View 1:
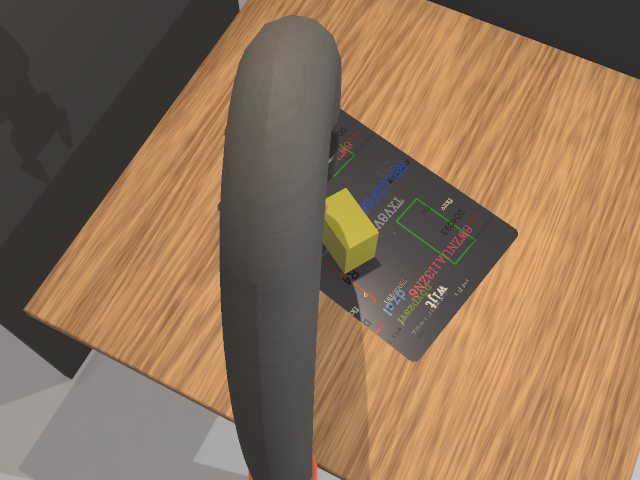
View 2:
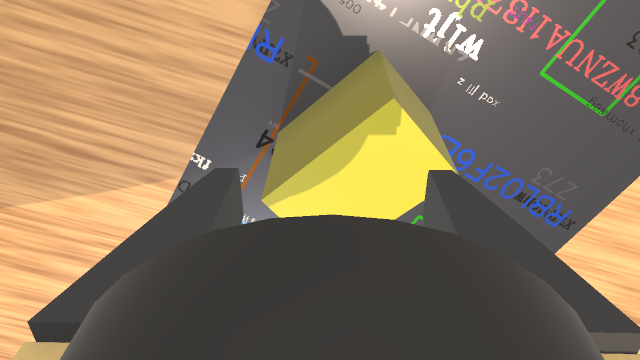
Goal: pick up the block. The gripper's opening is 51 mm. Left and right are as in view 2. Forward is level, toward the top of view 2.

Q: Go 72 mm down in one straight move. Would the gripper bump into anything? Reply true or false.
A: false
